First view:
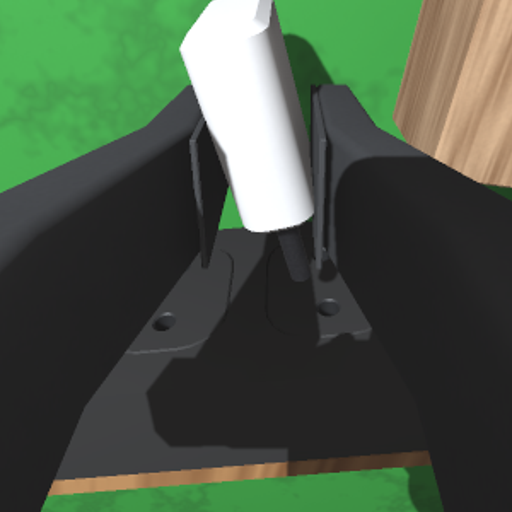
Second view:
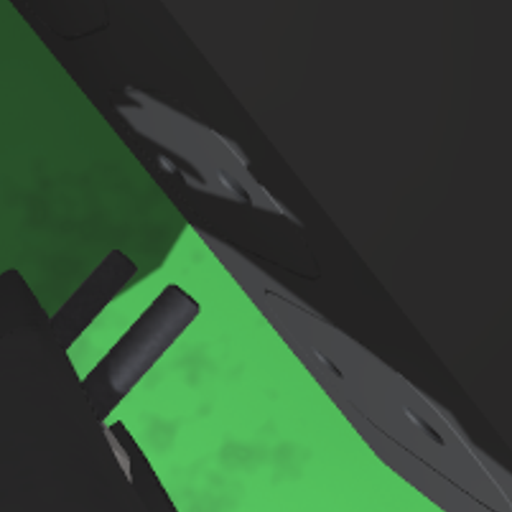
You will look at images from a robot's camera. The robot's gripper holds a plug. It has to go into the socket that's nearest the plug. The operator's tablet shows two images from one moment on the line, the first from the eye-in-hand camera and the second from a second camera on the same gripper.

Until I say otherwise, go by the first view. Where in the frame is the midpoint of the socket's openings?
[324, 278]
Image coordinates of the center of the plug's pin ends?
[300, 246]
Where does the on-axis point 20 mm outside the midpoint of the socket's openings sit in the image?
[318, 209]
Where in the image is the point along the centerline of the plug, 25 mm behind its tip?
[272, 152]
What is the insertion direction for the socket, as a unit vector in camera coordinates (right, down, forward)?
[0.10, 0.90, 0.43]
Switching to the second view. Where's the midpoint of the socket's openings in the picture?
[199, 176]
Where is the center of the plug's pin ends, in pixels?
[153, 274]
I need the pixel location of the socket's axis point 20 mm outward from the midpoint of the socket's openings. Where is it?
[77, 275]
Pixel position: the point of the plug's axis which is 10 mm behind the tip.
[100, 334]
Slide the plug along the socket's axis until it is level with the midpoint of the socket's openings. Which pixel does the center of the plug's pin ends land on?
[233, 209]
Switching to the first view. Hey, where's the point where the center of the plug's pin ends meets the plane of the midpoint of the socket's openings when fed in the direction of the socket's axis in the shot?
[304, 288]
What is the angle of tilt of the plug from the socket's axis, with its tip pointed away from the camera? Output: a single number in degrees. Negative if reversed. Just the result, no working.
3
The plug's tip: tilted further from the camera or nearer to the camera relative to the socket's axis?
Further
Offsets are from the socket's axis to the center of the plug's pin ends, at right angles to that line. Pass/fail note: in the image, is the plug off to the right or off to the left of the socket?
Off to the left
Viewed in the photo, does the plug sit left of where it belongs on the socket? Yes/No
Yes
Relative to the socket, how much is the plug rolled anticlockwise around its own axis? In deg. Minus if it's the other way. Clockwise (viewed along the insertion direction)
-1
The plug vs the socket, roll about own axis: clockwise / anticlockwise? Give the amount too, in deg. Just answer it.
Clockwise, 1 deg
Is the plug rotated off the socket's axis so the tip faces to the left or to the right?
Right
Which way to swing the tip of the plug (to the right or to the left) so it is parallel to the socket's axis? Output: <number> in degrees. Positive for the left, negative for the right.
8
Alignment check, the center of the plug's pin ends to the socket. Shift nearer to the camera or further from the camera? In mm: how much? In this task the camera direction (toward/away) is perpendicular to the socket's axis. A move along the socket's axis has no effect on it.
Further, 2.9 mm
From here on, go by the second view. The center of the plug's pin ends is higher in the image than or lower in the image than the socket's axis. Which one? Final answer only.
Lower
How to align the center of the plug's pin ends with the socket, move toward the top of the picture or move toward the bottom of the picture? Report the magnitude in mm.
Up, 5.7 mm
